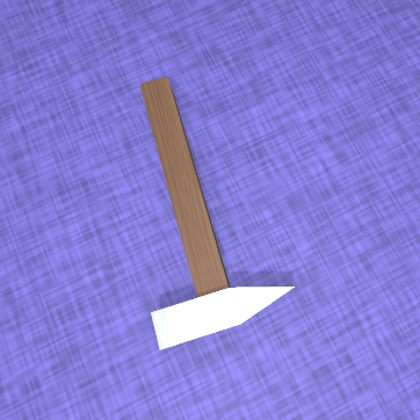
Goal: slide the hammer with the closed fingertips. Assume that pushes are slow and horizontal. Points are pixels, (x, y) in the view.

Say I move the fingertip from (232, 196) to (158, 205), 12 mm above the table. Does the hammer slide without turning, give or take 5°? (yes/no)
no
